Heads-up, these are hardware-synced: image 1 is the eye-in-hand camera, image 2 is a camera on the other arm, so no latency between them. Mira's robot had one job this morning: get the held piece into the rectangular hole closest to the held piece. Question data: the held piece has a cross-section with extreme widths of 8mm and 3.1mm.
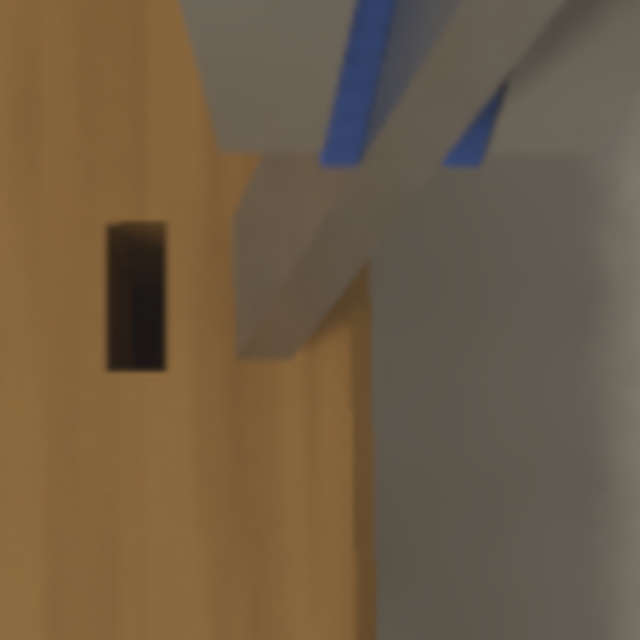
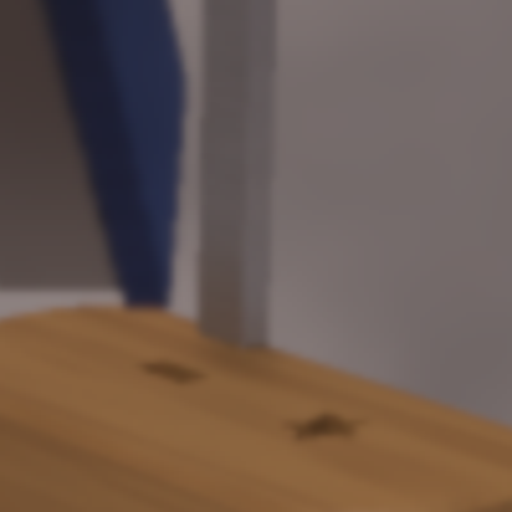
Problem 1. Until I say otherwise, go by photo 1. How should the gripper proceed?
Swing the held piece's tail end 7 degrees to the left, pivoting on its tip. Move the held piece 6.9 mm to the left. Then push it straight in.
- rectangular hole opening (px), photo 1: (136, 296)
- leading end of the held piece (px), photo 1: (261, 288)
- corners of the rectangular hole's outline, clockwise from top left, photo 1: (104, 222), (166, 221), (168, 371), (105, 372)
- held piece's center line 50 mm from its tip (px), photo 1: (392, 69)
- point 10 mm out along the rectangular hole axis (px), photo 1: (124, 267)
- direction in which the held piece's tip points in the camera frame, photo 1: [0.00, 0.14, 0.99]
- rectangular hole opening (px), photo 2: (172, 371)
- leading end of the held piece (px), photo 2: (232, 341)
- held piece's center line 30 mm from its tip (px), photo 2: (239, 29)
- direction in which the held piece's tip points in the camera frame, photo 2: [-0.05, 0.97, 0.24]
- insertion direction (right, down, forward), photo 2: [0.04, 0.95, 0.32]
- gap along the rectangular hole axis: 1.6 mm
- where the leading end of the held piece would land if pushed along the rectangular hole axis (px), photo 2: (233, 357)
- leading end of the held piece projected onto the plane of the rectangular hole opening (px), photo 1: (262, 292)
